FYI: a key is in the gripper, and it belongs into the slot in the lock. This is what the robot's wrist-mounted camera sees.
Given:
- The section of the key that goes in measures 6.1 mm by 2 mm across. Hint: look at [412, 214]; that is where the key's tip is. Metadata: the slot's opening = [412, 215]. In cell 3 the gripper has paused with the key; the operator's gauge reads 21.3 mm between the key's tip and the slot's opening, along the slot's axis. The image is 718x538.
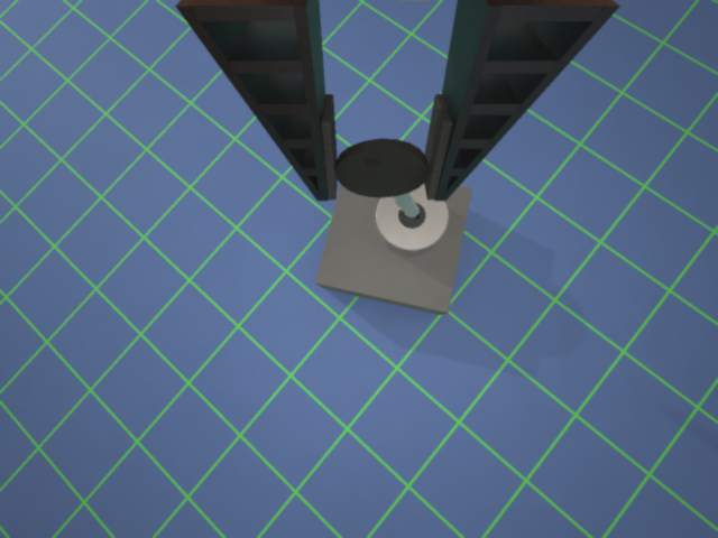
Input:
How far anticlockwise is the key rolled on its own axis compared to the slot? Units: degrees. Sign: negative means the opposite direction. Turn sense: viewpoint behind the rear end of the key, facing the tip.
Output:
13
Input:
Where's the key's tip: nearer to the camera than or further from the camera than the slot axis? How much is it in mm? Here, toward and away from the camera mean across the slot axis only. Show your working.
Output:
Tip at [412, 214], slot at [412, 215]
Gap along the axis ≈ 21.3 mm
Pushed straight in, it lands at [409, 230]
Its miss has a component of 15.9 px nearer to the camera
Scale that way ≈ 2.2 px/mm
Offset = 15.9 / 2.2 = 7.2 mm
Answer: Nearer, 7.2 mm
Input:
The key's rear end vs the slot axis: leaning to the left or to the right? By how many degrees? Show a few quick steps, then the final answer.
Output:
Tip at [412, 214]
30 mm back along its center line: [384, 175]
If it were straight, that would be at [421, 181]
The difference has a component of 37.3 px to the left
At about 3.44 px/mm, that's 37.3 / 3.44 = 10.8 mm
Its rear end leans asin(10.8 / 30) = 21° that way, so its tip points to the right
Answer: Left, 21°
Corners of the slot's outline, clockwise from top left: [405, 211], [420, 214], [418, 219], [404, 216]
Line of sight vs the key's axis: 28°
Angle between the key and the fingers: 32°
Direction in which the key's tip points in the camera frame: [0.42, 0.25, 0.87]
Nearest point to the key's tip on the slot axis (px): [416, 196]
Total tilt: 21°
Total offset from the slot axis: 7.2 mm
